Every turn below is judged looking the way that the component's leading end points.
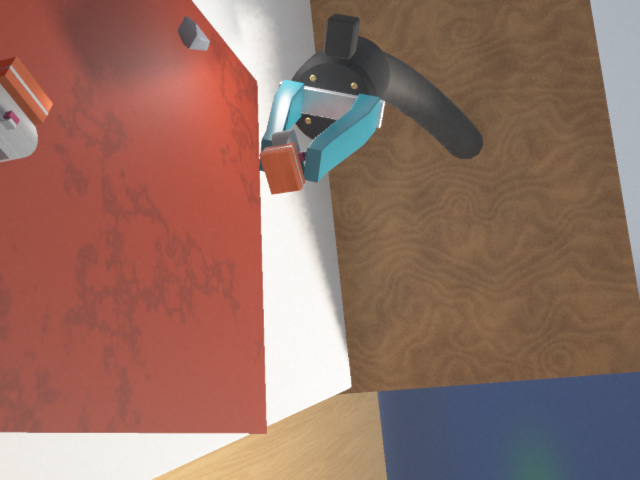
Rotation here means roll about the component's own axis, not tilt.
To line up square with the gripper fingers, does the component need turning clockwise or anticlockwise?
anticlockwise
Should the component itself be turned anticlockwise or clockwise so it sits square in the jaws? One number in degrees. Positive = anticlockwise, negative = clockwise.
22
